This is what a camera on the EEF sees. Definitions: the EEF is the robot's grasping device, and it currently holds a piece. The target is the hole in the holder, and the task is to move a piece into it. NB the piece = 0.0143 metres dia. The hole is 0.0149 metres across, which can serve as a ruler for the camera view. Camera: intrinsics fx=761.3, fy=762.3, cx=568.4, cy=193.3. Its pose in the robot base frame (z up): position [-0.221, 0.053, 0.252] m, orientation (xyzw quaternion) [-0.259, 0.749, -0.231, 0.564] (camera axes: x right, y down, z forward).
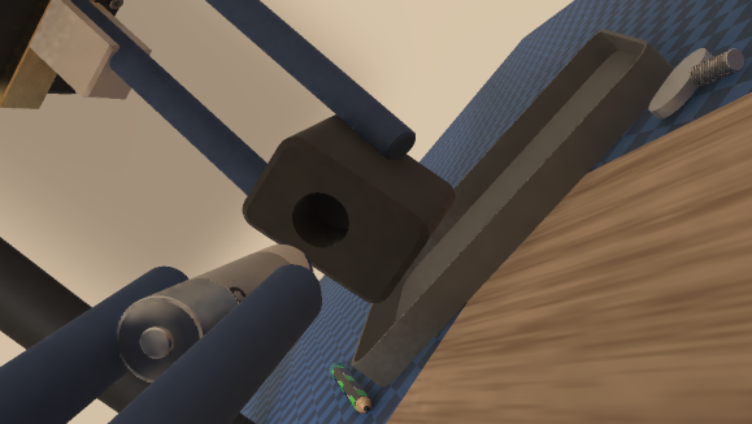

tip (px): (282, 275)
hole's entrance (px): (320, 220)
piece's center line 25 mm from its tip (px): (231, 302)
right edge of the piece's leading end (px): (314, 276)
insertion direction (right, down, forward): [0.05, -0.27, 0.96]
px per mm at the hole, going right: 3.8
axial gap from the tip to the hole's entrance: 28.6 mm
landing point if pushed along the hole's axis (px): (328, 234)
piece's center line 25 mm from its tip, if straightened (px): (229, 324)
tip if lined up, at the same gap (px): (274, 259)

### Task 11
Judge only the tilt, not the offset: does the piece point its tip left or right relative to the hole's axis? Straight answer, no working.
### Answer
left

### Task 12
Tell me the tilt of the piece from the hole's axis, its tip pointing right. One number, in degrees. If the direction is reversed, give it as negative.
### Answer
-2

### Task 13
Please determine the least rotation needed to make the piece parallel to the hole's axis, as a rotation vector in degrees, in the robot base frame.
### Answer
[-2, -5, -8]

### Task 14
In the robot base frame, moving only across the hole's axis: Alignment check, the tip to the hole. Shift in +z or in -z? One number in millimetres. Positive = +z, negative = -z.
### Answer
3.8

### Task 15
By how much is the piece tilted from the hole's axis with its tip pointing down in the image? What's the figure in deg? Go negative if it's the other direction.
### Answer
10

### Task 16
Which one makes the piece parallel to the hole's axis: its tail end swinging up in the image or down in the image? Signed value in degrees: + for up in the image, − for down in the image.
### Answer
-10

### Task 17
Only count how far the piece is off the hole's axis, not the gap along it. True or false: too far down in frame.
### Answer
True

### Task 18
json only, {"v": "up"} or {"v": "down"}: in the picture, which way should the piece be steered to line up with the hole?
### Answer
{"v": "up"}
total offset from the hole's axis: 4.1 mm
